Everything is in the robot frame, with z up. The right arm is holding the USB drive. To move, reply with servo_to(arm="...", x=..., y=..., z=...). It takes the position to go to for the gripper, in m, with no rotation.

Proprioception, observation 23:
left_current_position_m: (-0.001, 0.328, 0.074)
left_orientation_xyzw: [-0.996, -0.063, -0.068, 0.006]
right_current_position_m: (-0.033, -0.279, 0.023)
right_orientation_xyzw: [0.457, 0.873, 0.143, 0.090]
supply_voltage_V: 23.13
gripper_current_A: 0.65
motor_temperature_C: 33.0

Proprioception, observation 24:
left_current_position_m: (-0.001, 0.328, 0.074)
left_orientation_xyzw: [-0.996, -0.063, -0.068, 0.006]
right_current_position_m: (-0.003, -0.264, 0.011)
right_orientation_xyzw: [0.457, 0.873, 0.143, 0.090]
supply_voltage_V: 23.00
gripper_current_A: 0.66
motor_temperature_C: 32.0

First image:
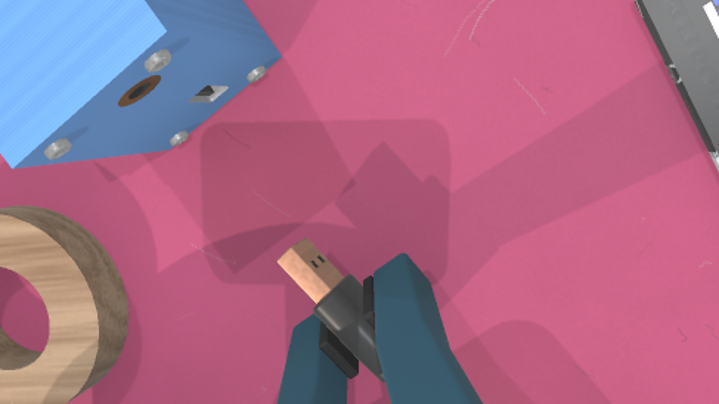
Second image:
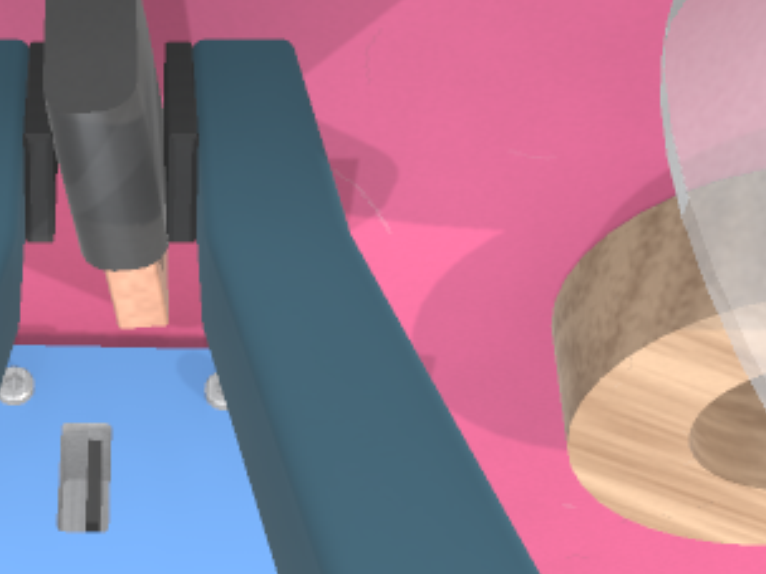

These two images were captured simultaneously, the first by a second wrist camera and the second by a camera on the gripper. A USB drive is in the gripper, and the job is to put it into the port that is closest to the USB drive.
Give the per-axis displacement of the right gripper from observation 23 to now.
(0.030, 0.015, -0.012)
